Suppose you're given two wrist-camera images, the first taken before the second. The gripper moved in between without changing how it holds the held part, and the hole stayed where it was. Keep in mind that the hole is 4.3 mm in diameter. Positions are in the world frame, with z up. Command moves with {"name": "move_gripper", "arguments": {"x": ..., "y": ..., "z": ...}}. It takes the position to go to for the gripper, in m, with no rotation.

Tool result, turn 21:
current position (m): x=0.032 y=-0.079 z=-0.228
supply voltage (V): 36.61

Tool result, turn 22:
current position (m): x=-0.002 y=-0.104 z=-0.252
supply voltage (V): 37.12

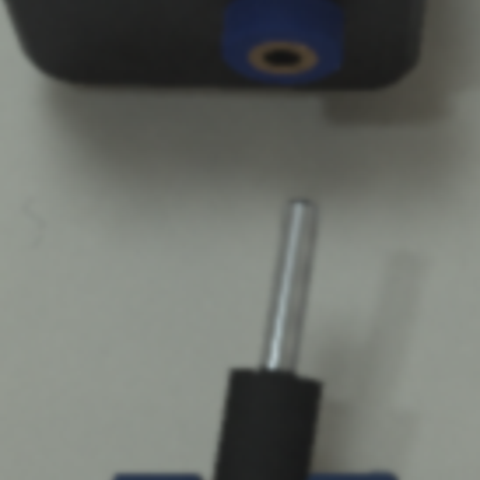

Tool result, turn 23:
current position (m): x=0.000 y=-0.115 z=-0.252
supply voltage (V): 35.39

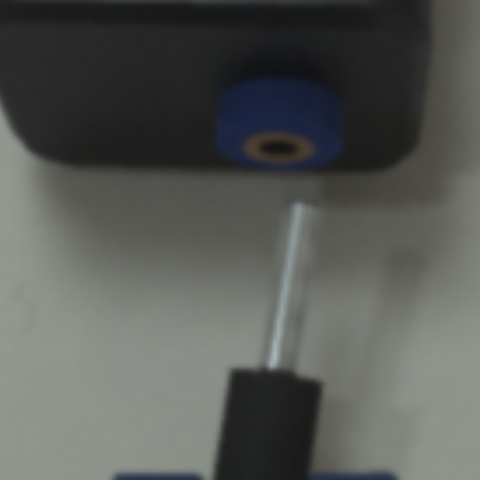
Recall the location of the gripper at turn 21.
x=0.032 y=-0.079 z=-0.228
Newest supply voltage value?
35.39 V
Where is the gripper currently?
x=0.000 y=-0.115 z=-0.252
